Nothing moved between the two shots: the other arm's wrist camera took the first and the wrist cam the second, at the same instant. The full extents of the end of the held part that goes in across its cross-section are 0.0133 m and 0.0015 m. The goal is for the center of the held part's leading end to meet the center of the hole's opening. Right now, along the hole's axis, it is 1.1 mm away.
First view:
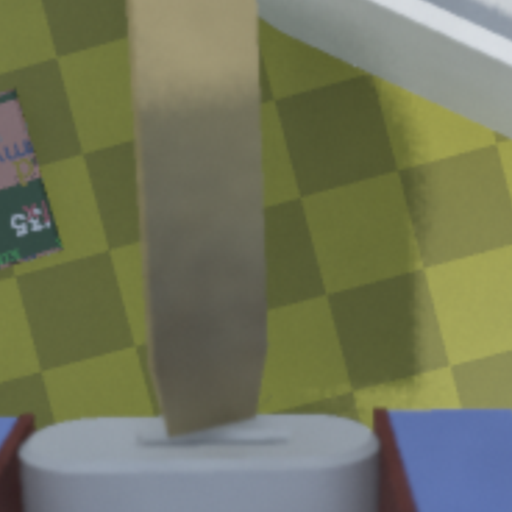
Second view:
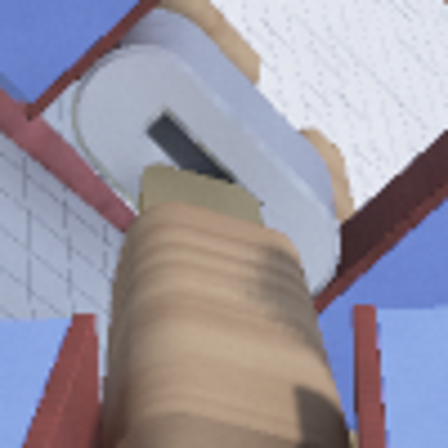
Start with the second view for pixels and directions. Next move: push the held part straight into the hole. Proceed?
No. Swing the held part's rear end 3° to the left, pivoting on its tip. Twist it 30° clockwise, as seen from its rear end. Then guide it straight in.

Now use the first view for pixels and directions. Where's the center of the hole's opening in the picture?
[215, 438]

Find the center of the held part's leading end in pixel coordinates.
[212, 426]

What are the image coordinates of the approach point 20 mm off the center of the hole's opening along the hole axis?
[210, 252]

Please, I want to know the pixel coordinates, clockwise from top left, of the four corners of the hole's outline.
[144, 434], [287, 431], [288, 441], [142, 444]

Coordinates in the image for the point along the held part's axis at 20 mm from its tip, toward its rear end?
[203, 242]

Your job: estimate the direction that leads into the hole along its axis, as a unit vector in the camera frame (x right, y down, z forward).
[0.01, 0.97, 0.25]

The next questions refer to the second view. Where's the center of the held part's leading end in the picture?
[198, 176]

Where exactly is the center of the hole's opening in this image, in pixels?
[200, 169]

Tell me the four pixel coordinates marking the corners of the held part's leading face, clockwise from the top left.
[157, 161], [241, 185], [239, 191], [155, 167]

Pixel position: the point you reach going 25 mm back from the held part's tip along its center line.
[202, 220]

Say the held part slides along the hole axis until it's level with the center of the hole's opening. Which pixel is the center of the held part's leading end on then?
[198, 175]

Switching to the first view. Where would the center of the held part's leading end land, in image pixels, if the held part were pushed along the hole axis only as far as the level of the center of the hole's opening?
[212, 436]

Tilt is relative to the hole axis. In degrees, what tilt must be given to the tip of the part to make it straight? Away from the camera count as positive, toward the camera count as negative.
-3°
